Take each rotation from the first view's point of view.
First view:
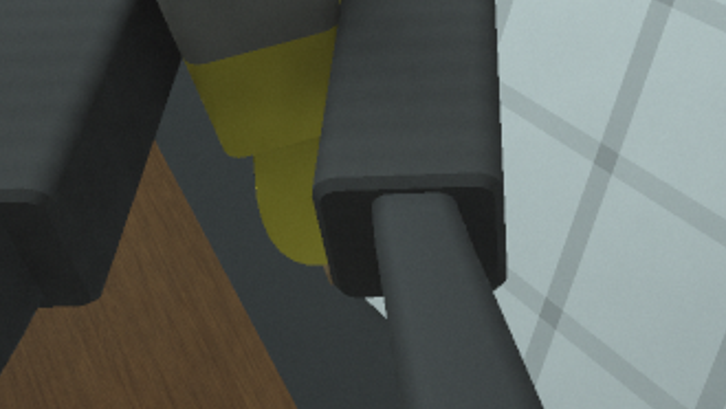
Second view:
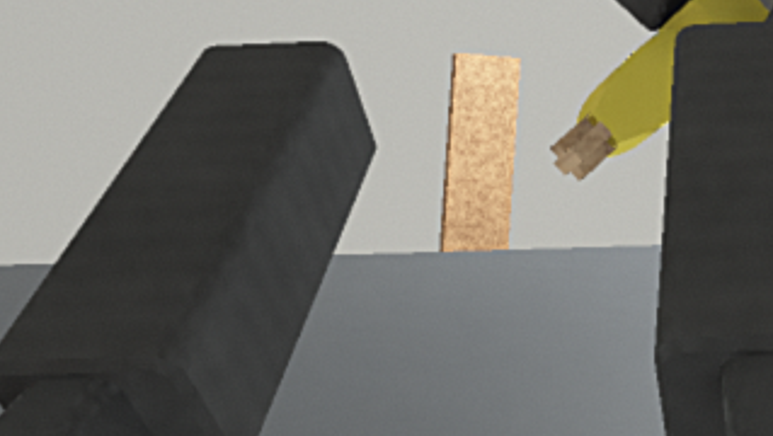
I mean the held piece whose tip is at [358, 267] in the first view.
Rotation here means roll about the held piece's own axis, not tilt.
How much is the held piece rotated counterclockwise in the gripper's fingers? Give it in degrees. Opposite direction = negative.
14
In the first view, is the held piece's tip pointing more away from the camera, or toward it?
away
